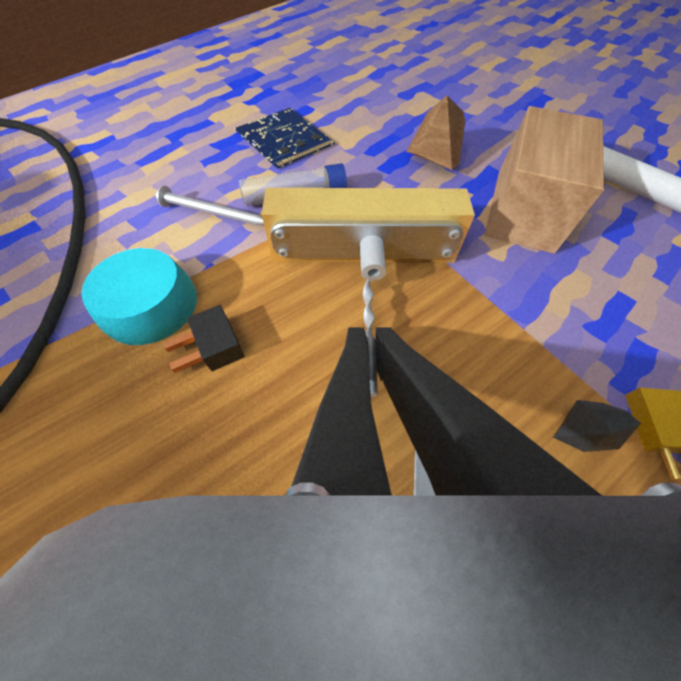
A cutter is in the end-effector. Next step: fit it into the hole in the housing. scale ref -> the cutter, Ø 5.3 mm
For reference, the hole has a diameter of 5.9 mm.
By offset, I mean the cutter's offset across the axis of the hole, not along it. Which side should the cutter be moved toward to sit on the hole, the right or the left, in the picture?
right

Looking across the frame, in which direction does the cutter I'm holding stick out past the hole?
To the left.

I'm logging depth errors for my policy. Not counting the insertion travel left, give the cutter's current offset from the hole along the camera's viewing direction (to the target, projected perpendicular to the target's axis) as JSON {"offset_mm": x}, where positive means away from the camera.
{"offset_mm": 5}

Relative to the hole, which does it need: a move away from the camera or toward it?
toward

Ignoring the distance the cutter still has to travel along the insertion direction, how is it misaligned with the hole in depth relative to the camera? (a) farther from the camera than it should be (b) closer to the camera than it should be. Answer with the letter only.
a
